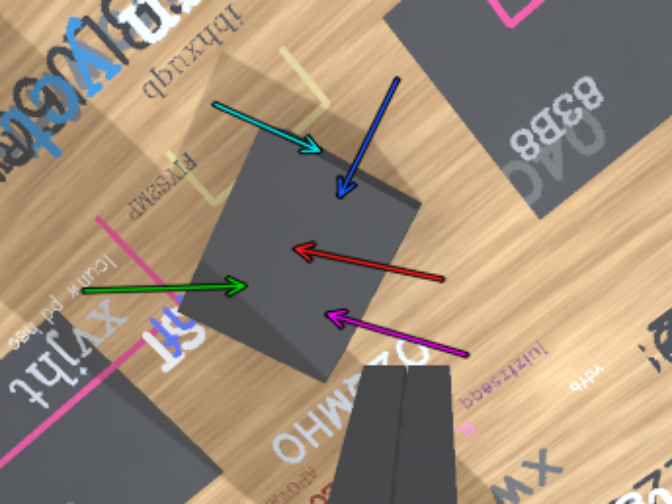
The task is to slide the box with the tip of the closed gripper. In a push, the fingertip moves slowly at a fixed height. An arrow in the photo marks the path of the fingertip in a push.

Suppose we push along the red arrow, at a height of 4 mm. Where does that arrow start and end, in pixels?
From (442, 279) to (296, 248)

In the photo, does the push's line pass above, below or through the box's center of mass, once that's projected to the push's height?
Through it

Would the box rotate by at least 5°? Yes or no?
No
